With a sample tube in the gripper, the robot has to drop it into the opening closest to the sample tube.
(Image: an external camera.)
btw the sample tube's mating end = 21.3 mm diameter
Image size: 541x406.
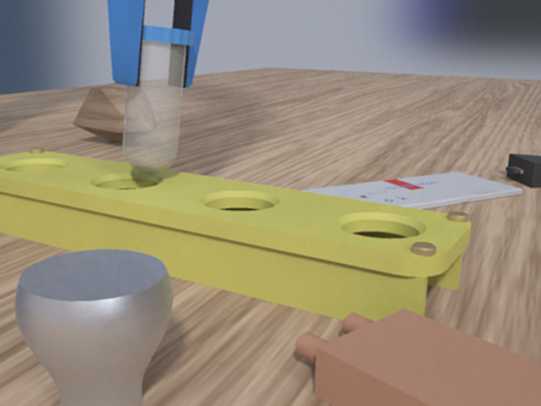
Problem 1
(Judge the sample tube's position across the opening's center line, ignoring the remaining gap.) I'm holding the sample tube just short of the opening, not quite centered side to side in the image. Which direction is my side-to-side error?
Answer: Rightward.

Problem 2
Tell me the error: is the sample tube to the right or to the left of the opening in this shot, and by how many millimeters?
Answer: To the right, 8.4 millimeters

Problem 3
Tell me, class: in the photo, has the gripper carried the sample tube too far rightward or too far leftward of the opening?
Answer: It has carried it too far rightward.

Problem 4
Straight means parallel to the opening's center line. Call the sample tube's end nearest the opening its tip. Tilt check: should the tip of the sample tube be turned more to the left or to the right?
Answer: right
